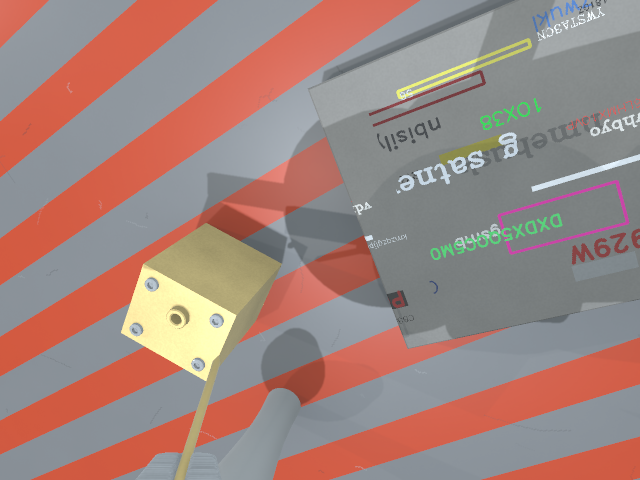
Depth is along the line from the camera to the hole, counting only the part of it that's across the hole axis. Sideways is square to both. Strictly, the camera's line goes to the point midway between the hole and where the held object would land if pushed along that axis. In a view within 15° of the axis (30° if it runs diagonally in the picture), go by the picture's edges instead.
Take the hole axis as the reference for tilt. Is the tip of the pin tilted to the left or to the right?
The tip is tilted to the left.
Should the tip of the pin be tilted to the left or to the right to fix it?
The tip should be tilted to the right.
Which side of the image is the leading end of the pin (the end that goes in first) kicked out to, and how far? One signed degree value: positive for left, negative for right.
12°
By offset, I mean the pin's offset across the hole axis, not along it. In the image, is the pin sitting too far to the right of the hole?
Yes
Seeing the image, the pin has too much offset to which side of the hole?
The right
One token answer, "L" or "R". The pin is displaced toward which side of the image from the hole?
R
